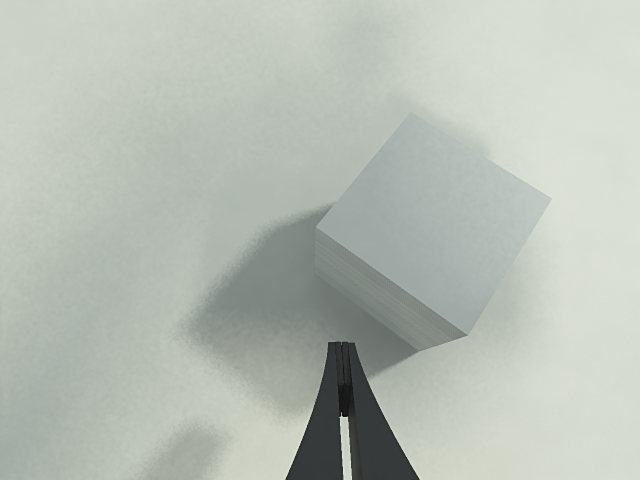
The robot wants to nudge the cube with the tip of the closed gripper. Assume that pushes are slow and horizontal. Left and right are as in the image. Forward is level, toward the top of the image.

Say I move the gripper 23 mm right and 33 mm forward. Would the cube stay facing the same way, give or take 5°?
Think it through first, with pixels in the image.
The push goes from [340, 357] to [402, 262].
In the image, it goes mostly up.
The center of mass is at [415, 241]. Projected to the push's height, it's at [430, 220].
The push's line passes through the center of mass.
Pushing up, through the center of mass, slides it with almost no turn.
Answer: Yes

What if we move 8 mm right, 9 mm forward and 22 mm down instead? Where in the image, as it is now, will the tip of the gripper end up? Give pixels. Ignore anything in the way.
[354, 337]

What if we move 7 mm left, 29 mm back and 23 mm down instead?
[318, 442]

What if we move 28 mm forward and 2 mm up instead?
[339, 274]

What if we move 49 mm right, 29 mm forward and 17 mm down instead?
[456, 284]

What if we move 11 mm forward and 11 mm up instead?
[342, 319]

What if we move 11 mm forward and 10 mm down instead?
[337, 328]

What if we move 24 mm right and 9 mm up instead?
[417, 355]
